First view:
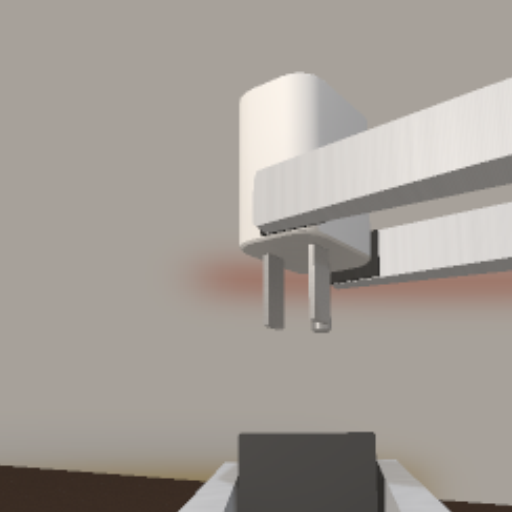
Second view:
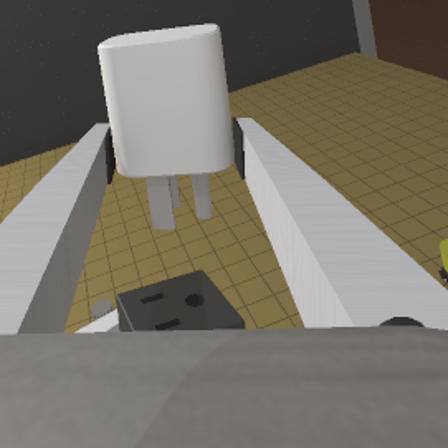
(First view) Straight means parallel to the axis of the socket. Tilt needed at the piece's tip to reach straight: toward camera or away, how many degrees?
Toward, 4°
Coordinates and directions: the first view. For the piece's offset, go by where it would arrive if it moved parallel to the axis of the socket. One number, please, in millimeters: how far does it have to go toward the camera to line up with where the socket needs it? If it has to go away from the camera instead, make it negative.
+5.1 mm
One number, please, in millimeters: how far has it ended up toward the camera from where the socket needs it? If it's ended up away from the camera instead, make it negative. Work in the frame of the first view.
-5.1 mm
